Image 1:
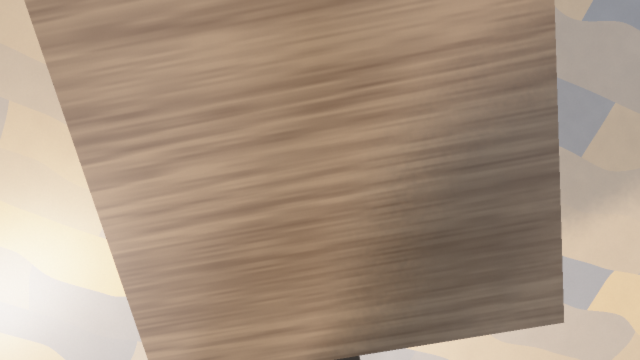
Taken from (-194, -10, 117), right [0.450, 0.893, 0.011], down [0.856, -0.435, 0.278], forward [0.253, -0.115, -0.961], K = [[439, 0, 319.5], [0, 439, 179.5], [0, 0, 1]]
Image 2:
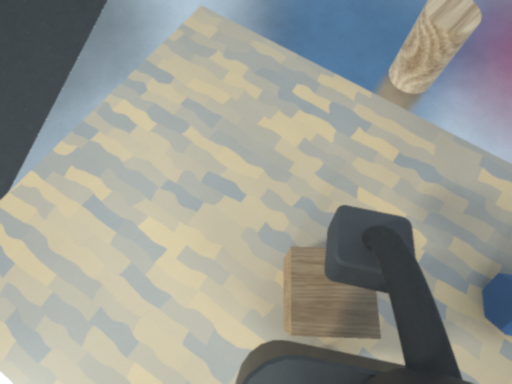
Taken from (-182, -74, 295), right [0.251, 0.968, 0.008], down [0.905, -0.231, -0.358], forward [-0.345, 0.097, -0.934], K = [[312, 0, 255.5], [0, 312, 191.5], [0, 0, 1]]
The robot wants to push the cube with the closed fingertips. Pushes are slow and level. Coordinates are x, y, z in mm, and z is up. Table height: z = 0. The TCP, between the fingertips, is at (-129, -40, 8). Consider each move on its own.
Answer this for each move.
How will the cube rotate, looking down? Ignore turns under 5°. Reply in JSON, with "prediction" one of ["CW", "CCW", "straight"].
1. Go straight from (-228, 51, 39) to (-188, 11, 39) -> {"prediction": "CW"}
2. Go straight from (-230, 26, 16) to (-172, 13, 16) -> {"prediction": "CW"}
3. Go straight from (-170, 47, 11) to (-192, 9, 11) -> {"prediction": "CCW"}
